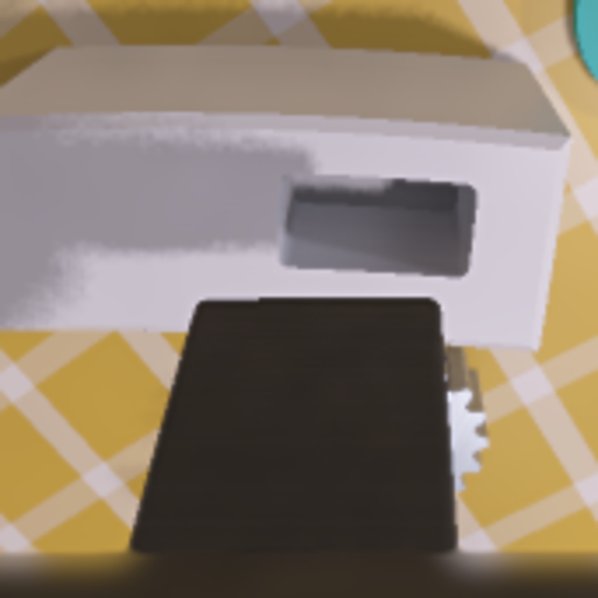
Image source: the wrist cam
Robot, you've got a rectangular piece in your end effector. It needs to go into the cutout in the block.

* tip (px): (318, 351)
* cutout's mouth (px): (376, 225)
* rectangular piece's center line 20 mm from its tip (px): (307, 462)
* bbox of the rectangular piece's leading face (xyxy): [192, 297, 441, 404]
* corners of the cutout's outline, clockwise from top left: (279, 172), (479, 184), (468, 278), (276, 267)
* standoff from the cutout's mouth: 36 mm
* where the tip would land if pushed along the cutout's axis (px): (331, 236)
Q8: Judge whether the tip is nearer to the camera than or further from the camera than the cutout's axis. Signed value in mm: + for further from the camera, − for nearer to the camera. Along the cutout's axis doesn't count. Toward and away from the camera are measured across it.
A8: 2
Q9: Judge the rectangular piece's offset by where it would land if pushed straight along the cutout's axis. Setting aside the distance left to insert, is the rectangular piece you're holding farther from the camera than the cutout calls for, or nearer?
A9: Farther
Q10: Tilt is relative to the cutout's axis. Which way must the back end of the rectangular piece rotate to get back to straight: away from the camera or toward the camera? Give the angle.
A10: Toward the camera, 5°
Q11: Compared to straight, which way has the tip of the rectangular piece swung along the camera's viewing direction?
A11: Toward the camera
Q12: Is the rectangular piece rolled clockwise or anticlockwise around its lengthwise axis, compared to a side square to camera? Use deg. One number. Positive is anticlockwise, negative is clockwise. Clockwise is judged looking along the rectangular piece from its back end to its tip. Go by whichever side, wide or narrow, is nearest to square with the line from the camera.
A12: 7
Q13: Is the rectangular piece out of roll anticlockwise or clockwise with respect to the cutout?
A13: anticlockwise
